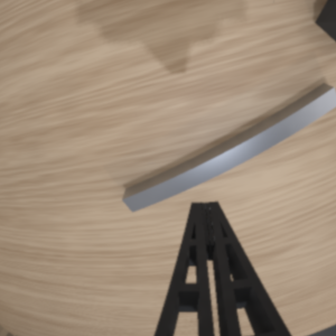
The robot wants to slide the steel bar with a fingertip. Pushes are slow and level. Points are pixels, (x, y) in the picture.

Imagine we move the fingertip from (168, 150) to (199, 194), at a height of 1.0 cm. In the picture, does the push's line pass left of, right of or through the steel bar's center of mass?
Left of it

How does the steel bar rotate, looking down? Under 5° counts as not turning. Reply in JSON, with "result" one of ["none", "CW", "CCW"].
{"result": "CCW"}
